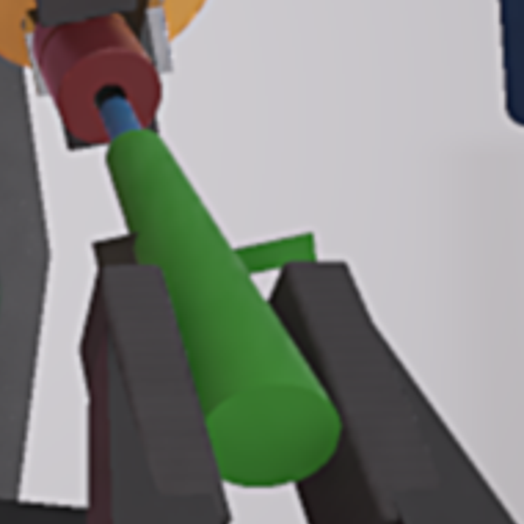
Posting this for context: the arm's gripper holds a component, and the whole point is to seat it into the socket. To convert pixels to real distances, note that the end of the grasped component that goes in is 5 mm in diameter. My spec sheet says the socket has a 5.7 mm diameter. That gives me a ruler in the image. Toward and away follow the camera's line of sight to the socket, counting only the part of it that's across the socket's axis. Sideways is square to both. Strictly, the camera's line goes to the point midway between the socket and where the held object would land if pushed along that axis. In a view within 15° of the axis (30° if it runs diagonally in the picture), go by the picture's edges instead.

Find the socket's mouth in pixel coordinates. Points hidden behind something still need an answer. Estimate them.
[110, 98]
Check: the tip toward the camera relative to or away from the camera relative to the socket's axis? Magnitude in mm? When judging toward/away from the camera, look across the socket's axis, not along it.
Toward, 4.3 mm
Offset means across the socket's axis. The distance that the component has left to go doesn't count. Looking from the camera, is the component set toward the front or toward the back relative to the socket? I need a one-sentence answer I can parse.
It is set toward the front.
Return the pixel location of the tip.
[115, 111]
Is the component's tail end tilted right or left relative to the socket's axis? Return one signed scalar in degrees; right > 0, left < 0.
-2
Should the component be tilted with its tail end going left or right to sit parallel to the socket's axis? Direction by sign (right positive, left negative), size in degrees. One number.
+2
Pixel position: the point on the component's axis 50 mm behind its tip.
[201, 295]
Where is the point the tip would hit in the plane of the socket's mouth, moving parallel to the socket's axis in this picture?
[97, 79]
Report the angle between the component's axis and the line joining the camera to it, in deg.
29°
